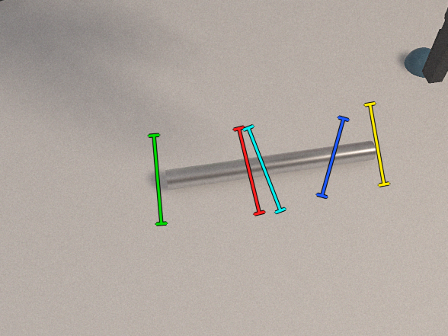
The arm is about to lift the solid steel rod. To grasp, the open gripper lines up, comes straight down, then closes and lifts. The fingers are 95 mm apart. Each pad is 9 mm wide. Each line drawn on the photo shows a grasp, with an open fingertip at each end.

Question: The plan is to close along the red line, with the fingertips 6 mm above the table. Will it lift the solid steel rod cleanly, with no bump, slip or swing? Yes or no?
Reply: Yes
